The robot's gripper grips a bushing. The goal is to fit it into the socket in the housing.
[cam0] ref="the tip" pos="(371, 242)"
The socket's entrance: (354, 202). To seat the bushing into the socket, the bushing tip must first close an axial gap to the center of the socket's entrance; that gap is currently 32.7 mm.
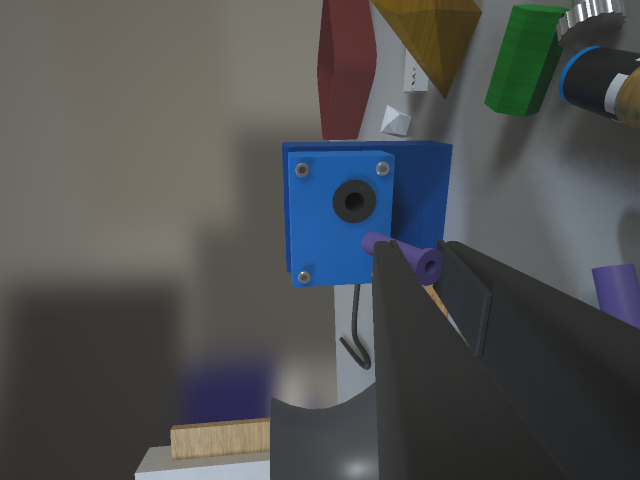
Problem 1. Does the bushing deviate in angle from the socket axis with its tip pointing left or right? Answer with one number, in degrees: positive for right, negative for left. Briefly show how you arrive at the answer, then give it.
Tip at (371, 242)
30 mm back along its center line: (427, 266)
If it were straight, that would be at (394, 274)
The difference has a component of 35.4 px right
At about 3.17 px/mm, that's 35.4 / 3.17 = 11.2 mm
Its tail end leans asin(11.2 / 30) = 22° that way, so its tip points left
So: -22
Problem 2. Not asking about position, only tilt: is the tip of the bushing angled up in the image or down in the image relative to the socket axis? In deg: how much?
down, 2°
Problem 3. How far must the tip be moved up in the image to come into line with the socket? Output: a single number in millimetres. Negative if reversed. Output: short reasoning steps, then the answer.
Tip at (371, 242), socket at (354, 202)
Gap along the axis ≈ 32.7 mm
Pushed straight in, it lands at (354, 219)
Its miss has a component of 17.5 px down in the image
Scale that way ≈ 2.14 px/mm
Offset = 17.5 / 2.14 = 8.2 mm
So: 8.2
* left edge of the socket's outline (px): (344, 202)
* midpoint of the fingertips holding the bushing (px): (414, 263)
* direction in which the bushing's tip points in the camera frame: [-0.47, -0.24, 0.85]
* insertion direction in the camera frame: [-0.11, -0.32, 0.94]
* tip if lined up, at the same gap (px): (371, 221)
